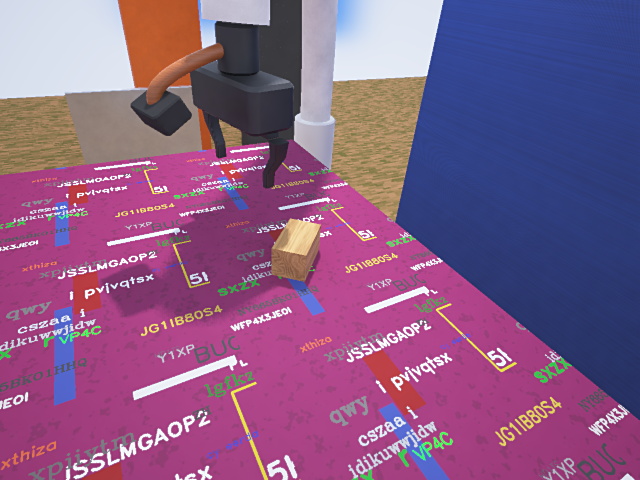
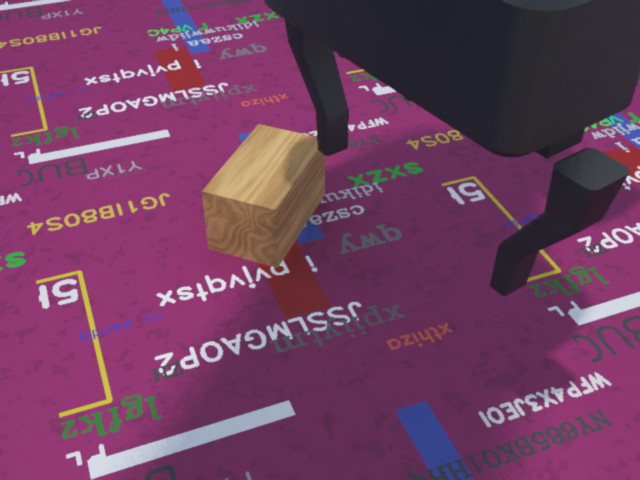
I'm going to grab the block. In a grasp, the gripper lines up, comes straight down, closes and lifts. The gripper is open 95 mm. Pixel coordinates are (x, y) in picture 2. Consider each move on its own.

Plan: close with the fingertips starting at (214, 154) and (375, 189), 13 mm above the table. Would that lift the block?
Yes

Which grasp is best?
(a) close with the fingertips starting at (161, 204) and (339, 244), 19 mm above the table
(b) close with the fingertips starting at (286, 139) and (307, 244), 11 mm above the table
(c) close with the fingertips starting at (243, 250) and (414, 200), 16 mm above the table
(a)

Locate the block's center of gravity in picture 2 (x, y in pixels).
(267, 193)

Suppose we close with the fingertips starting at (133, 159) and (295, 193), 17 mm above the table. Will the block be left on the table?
Yes

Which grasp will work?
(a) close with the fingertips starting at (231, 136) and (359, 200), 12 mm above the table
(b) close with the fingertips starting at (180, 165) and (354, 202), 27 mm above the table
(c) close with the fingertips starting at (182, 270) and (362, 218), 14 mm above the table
(b)

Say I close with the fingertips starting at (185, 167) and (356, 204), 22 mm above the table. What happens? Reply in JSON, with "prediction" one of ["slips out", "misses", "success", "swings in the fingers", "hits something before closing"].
{"prediction": "success"}

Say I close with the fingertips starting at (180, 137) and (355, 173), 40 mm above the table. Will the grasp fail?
Yes

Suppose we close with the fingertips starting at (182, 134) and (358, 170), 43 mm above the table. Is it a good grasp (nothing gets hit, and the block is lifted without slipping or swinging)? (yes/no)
no

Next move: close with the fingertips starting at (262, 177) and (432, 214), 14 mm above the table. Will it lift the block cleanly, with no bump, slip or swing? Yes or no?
No
